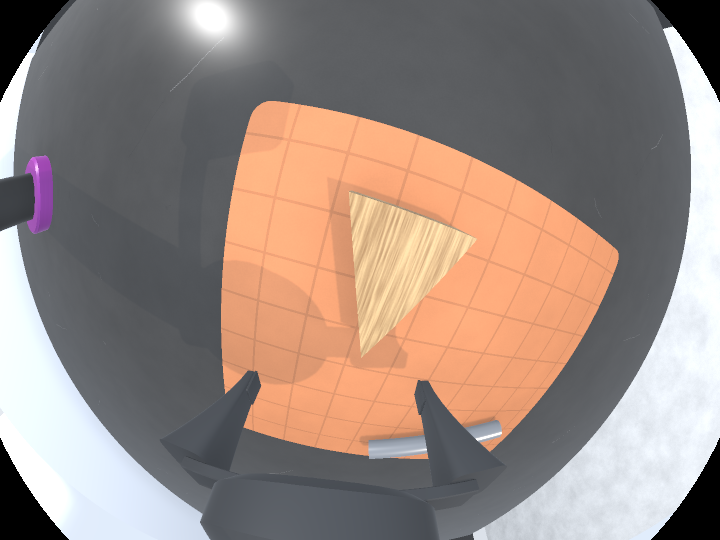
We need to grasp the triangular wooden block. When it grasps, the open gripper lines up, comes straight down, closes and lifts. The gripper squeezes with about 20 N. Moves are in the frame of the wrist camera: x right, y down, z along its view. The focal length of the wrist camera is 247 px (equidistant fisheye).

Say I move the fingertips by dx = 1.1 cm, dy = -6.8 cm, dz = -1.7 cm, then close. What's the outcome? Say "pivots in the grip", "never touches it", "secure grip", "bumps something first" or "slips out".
secure grip

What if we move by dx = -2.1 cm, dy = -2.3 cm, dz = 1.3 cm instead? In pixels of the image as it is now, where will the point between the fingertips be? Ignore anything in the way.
[301, 341]

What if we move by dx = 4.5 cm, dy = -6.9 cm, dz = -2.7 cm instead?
[434, 263]

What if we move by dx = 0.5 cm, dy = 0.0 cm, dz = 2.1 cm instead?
[347, 372]

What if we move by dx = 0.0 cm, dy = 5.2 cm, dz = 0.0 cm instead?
[338, 453]

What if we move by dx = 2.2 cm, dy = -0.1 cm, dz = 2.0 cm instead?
[373, 372]
